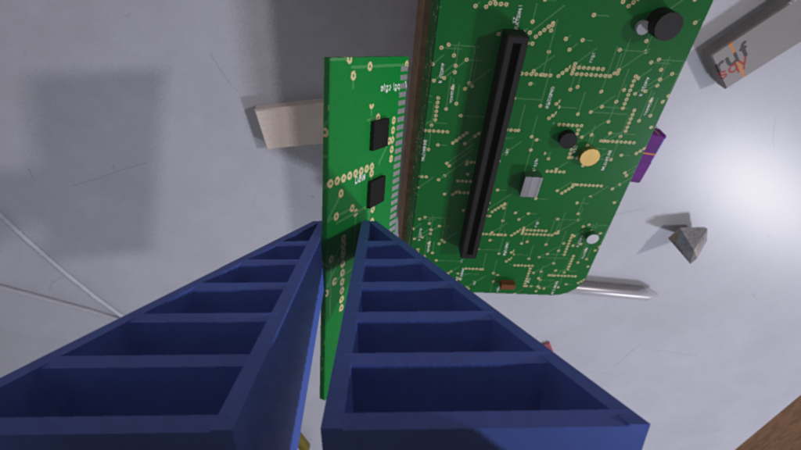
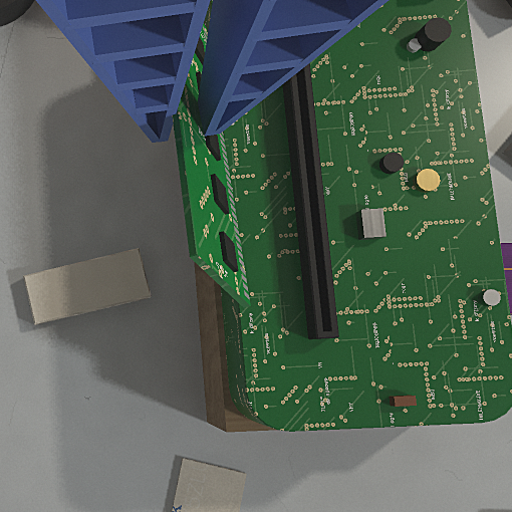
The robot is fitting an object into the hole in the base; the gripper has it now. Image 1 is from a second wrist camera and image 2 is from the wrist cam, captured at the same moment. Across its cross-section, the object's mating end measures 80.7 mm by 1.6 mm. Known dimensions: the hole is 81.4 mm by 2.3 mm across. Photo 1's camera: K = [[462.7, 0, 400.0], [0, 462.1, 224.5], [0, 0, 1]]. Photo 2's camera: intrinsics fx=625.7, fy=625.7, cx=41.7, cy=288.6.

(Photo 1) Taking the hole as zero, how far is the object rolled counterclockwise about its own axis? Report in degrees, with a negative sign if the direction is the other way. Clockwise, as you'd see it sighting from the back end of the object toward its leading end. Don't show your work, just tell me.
4

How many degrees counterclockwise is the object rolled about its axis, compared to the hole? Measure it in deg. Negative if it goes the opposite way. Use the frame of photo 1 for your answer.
4

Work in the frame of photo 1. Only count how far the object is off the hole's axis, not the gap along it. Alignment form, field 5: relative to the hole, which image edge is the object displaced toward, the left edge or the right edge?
Left edge

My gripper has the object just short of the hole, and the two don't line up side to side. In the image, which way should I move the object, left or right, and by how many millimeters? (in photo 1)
Right, 30.6 mm

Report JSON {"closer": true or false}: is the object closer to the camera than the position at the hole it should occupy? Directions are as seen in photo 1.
{"closer": true}

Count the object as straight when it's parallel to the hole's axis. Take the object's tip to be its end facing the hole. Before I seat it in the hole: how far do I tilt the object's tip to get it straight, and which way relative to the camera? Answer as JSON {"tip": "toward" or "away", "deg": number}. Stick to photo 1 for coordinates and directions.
{"tip": "toward", "deg": 24}

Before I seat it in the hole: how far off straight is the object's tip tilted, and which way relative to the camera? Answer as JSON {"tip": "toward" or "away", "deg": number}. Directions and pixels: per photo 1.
{"tip": "away", "deg": 24}
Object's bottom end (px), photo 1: [394, 211]
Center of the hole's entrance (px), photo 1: [489, 166]
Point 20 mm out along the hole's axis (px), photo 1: [500, 201]
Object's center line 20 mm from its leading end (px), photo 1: [355, 235]
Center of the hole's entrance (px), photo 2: [313, 193]
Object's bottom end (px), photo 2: [223, 155]
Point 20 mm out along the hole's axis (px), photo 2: [340, 173]
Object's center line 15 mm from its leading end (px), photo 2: [202, 124]
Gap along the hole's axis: 32.1 mm
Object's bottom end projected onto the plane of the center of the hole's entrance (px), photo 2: [199, 189]
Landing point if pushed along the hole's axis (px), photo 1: [393, 152]

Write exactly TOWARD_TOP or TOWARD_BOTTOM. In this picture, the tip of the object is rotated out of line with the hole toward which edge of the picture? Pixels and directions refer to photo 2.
TOWARD_BOTTOM

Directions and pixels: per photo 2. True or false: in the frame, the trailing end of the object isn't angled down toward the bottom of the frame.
True
